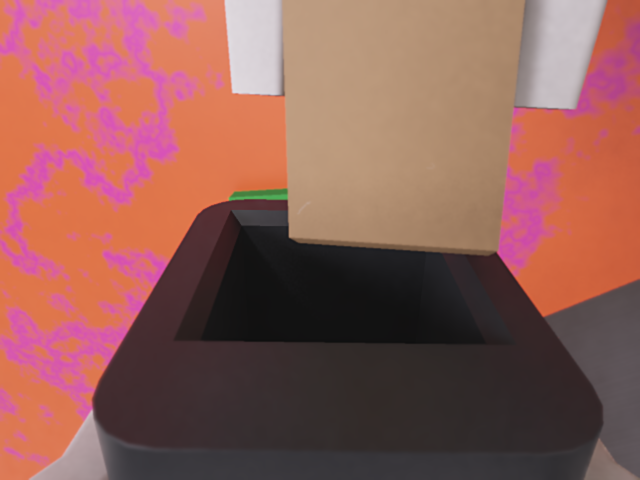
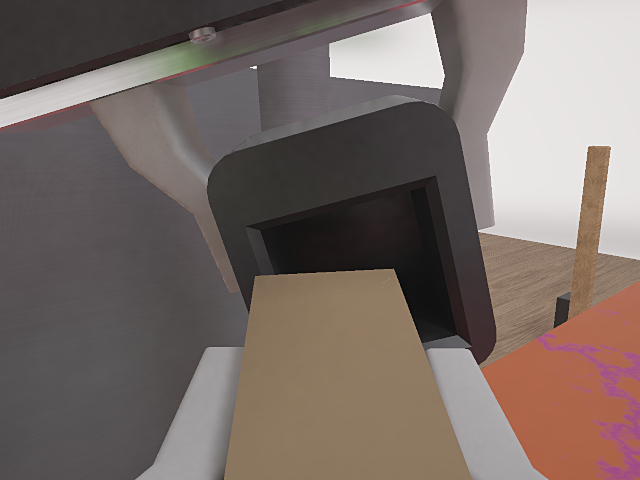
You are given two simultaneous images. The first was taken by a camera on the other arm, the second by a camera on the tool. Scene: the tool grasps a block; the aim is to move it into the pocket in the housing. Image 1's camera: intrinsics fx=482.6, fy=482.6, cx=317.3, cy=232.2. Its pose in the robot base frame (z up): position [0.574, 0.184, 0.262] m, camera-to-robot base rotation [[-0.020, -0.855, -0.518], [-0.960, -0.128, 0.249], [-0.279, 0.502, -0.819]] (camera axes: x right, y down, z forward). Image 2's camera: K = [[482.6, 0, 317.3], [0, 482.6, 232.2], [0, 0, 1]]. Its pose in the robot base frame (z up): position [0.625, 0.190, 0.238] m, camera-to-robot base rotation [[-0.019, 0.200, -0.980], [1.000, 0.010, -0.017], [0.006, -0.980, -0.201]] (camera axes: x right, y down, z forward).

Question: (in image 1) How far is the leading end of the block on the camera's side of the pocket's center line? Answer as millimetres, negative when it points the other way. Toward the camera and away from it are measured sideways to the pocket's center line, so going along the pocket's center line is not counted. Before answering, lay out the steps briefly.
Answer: Image 1: leading end at (397, 223), pocket at (339, 260)
Image 2: leading end at (326, 326), pocket at (362, 288)
Let g be the gap along the axis, d the offset away from image 1's camera, and s the offset to the right in image 1
s ≈ 7.7 mm
In image 1 it looks 5.6 mm out along the axis: 0.88 g + 0.47 d - 0.03 s = 5.6
In image 2 it looks 5.8 mm out along the axis: 0.42 g + 0.91 d - 0.02 s = 5.8
Solving: g = 4.2 mm, d = 4.6 mm
So: -4.6
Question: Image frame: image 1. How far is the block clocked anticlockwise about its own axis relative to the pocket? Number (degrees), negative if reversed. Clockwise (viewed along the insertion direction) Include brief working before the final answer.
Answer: Across its leading end, its midline runs from (319, 218) to (480, 227)
Matched to the pocket, that would run from (317, 223) to (477, 222)
So it's rolled about 14° clockwise
So: -14
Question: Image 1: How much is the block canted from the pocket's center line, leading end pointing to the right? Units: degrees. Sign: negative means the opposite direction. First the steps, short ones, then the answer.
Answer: Leading end at (397, 223)
20 mm back along its center line: (403, 72)
If it were straight, that would be at (410, 73)
The difference has a component of 6.3 px to the left
At about 8.1 px/mm, that's 6.3 / 8.1 = 0.8 mm
Its tail end leans asin(0.8 / 20) = 2° that way, so its leading end points to the right
So: 2
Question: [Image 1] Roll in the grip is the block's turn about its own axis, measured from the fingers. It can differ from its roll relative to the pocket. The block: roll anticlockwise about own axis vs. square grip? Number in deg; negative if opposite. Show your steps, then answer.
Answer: Across its leading end, its midline runs from (319, 218) to (480, 227)
Square in the fingers, that would run from (320, 218) to (481, 228)
So it's rolled about 2° anticlockwise
So: 2
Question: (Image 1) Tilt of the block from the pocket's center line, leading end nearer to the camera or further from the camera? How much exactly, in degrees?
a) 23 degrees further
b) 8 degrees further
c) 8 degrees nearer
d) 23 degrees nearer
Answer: c
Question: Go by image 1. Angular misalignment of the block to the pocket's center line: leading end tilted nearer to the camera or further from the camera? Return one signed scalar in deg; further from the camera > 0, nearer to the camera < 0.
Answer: -8
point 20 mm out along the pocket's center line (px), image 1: (344, 112)
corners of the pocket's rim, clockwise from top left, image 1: (241, 214), (430, 216), (491, 333), (196, 329)
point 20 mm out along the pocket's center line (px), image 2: (371, 344)
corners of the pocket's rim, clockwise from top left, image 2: (258, 233), (427, 188), (460, 340), (306, 375)
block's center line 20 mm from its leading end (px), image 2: (334, 406)
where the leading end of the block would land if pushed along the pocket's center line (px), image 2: (326, 315)
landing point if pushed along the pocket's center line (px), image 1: (395, 249)
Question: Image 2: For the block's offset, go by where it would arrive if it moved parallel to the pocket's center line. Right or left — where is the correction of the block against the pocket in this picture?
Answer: Right
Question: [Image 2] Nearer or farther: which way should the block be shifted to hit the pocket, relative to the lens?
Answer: Nearer
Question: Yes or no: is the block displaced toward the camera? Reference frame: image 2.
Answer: No
